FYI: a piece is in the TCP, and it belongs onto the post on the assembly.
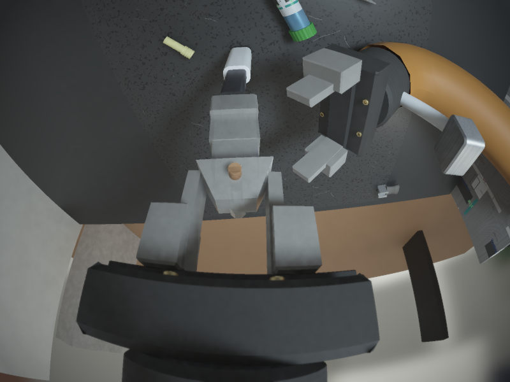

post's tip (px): (232, 98)
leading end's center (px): (234, 108)
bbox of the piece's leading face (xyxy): [210, 93, 256, 121]
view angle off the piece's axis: 40.1°
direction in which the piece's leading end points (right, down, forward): [-0.07, -0.87, 0.49]
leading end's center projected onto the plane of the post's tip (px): (235, 98)
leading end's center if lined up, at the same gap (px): (230, 108)
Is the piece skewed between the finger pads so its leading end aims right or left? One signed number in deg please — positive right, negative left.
-4.5
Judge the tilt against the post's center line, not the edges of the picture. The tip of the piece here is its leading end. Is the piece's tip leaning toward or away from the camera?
It's leaning toward the camera.
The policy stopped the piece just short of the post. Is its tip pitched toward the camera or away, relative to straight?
Its tip is pitched toward the camera.
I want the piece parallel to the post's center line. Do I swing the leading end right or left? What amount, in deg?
right, 6.0°
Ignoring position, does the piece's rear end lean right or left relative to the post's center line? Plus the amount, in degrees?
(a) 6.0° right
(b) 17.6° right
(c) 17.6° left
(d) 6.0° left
a
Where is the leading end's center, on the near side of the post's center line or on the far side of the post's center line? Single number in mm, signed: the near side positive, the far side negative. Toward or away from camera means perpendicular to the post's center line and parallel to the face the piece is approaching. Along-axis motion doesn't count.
1.0
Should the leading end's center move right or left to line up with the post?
left
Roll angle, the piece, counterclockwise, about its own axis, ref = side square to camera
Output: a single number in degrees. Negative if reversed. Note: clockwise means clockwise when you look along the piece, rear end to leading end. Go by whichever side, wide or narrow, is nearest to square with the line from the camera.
1.5
